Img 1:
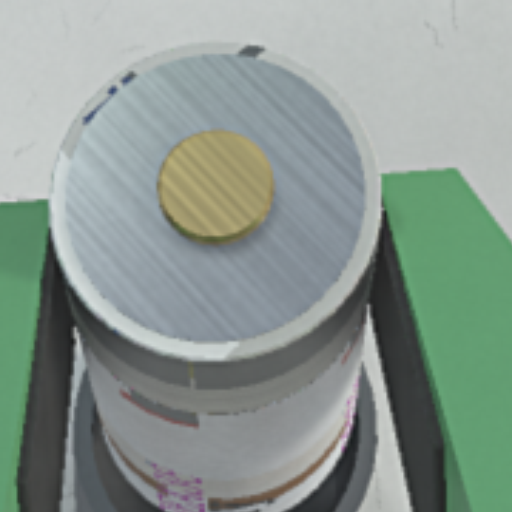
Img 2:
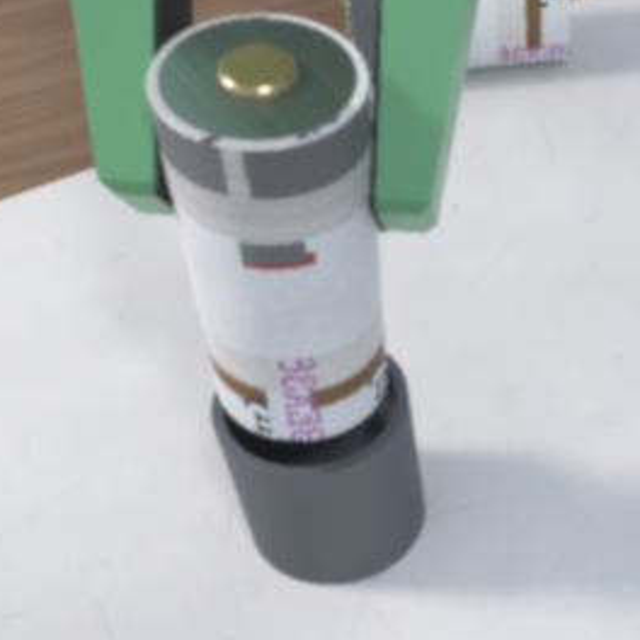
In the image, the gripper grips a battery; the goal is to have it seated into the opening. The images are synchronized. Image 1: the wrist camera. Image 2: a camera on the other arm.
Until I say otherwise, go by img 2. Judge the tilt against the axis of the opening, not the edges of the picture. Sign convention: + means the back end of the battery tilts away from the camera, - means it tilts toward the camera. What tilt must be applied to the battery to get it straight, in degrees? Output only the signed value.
+2.6

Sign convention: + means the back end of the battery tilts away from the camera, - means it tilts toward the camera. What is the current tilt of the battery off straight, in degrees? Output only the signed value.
-2.6

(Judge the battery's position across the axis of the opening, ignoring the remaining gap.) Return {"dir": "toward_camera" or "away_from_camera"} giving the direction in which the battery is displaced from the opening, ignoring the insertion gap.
{"dir": "toward_camera"}

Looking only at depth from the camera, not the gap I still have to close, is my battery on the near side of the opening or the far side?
It's on the near side.

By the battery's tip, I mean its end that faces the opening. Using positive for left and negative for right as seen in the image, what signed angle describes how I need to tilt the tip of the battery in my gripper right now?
-4.1°

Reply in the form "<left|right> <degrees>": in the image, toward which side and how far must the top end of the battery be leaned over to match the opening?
left 4.1

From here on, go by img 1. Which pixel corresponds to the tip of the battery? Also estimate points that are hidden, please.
[227, 387]

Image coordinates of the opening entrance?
[226, 423]

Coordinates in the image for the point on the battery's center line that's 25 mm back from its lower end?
[222, 301]

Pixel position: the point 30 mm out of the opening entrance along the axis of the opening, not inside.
[247, 330]

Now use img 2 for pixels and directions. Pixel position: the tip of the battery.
[302, 377]

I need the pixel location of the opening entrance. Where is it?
[309, 400]

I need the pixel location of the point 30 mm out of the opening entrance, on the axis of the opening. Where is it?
[271, 245]

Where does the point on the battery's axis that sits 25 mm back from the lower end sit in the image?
[283, 246]

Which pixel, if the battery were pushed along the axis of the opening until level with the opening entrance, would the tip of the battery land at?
[310, 408]

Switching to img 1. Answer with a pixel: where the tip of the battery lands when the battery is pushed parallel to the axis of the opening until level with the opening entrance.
[223, 406]

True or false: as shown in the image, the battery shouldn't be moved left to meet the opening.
True

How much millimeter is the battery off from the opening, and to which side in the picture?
0.7 mm to the left
